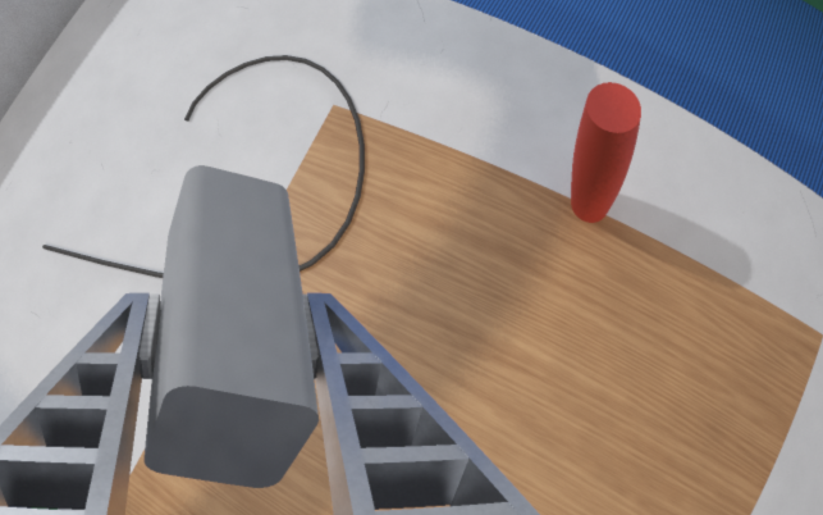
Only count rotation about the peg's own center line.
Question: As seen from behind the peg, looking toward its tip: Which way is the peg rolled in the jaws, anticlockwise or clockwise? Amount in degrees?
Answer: 16 deg clockwise
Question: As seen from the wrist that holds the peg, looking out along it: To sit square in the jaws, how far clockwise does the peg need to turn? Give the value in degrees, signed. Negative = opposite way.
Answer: -16
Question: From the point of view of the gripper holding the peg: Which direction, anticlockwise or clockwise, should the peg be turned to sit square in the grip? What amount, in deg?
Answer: 16 deg anticlockwise
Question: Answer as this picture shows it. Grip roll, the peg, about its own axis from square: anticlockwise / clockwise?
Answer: Clockwise
